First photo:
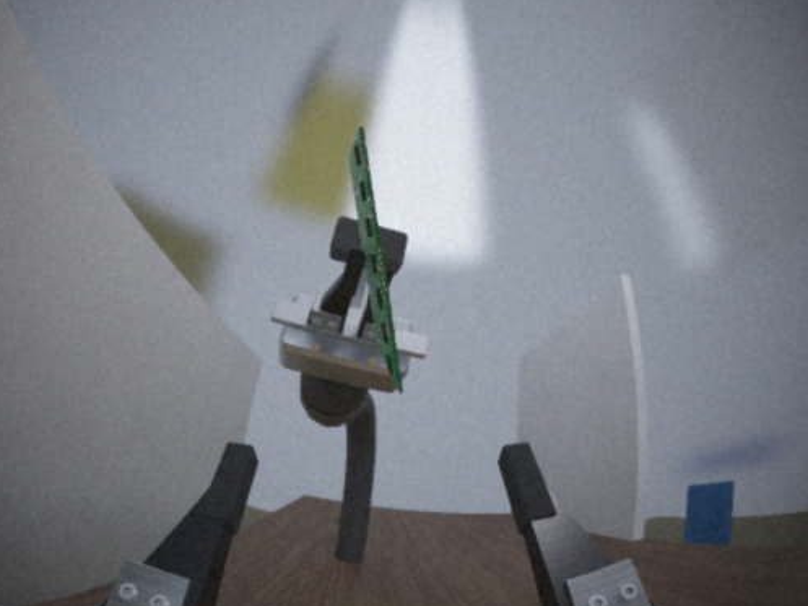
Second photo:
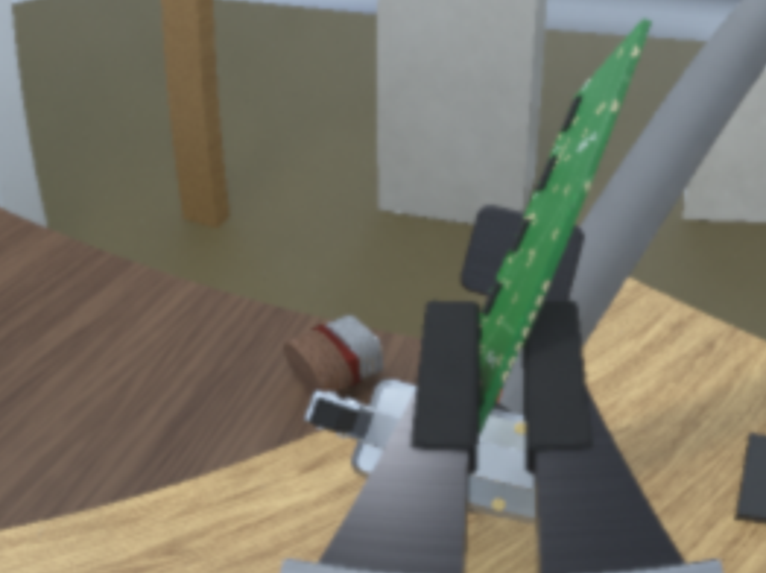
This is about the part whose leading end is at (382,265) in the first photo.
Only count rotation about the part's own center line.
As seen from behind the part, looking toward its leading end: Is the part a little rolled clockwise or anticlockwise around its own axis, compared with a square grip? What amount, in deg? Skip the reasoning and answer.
24° clockwise
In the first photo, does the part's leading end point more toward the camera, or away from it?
Toward
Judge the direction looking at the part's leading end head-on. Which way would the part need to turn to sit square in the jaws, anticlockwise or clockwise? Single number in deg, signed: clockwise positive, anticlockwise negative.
+24
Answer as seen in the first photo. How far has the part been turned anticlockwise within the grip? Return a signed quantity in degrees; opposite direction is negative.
+24
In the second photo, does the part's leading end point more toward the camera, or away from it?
Away
